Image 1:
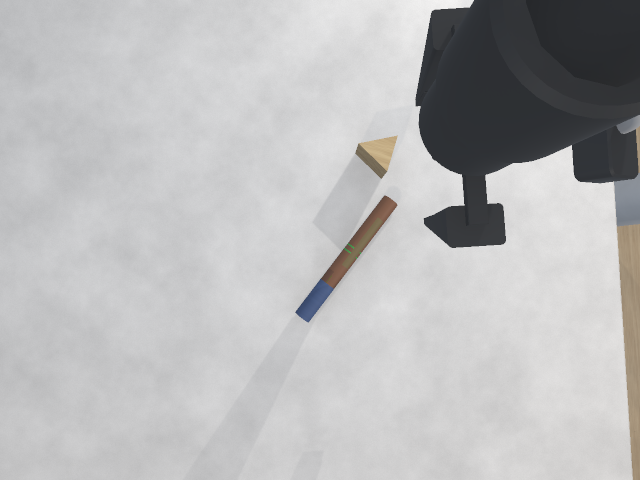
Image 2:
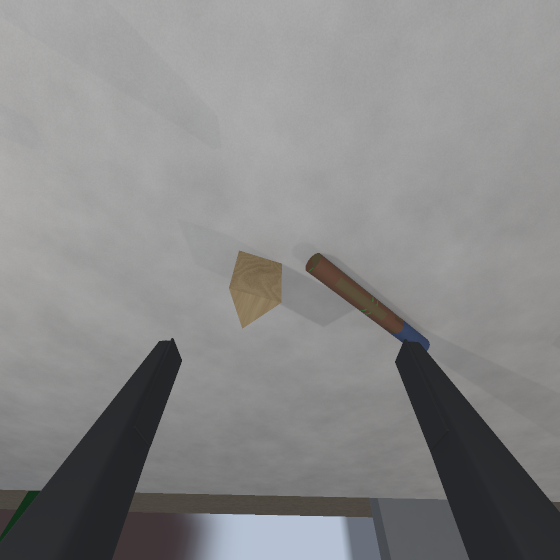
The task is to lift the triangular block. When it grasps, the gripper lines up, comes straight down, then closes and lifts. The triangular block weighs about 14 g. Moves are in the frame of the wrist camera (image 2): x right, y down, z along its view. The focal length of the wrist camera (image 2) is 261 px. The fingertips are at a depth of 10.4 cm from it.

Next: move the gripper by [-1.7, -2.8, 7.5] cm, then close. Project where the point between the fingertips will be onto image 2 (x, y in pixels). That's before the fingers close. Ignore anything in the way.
[259, 280]

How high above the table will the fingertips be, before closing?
2.3 cm

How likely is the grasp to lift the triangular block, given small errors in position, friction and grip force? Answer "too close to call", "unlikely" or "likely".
likely

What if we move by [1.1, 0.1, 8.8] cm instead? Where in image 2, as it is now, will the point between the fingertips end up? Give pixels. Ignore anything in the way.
[298, 319]

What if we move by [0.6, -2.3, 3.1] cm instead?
[298, 288]
